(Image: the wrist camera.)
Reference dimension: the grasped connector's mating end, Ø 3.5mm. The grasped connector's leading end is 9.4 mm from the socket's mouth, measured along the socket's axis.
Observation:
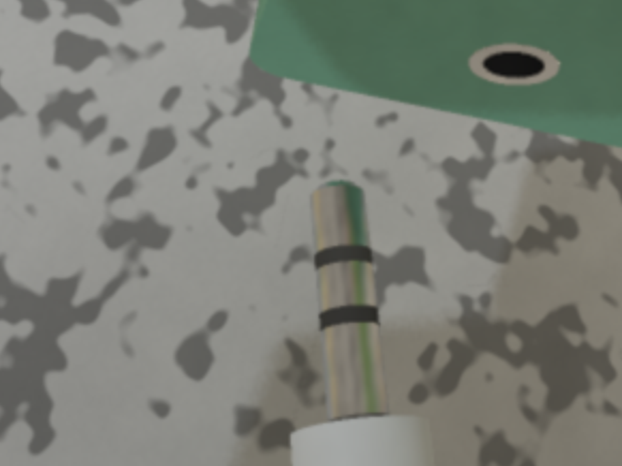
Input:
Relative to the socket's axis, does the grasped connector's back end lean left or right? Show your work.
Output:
Tip at x=336, y=187
10 mm back along its center line: x=352, y=353
If it were straight, that would be at x=316, y=353
The difference has a component of 36.2 px right
At about 17.24 px/mm, that's 36.2 / 17.24 = 2.1 mm
Its back end leans asin(2.1 / 10) = 12° that way, so its tip points left
Answer: Right

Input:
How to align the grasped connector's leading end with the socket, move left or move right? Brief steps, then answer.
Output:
Tip at x=336, y=187, socket at x=513, y=64
Gap along the axis ≈ 9.4 mm
Pushed straight in, it lands at x=352, y=54
Its miss has a component of 161.3 px left
Scale that way ≈ 14.92 px/mm
Offset = 161.3 / 14.92 = 10.8 mm
Answer: Right

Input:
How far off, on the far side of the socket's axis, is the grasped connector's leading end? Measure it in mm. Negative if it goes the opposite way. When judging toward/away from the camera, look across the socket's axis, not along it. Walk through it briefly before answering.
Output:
Tip at x=336, y=187, socket at x=513, y=64
Gap along the axis ≈ 9.4 mm
Pushed straight in, it lands at x=352, y=54
Its miss has a component of 3.6 px away from the camera
Scale that way ≈ 6.67 px/mm
Offset = 3.6 / 6.67 = 0.5 mm
Answer: 0.5

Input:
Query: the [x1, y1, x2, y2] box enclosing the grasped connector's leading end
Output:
[317, 180, 355, 193]

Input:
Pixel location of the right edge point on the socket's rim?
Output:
x=545, y=67

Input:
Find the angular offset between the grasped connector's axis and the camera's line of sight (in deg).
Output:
70°

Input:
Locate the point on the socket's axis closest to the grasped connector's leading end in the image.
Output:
x=509, y=201
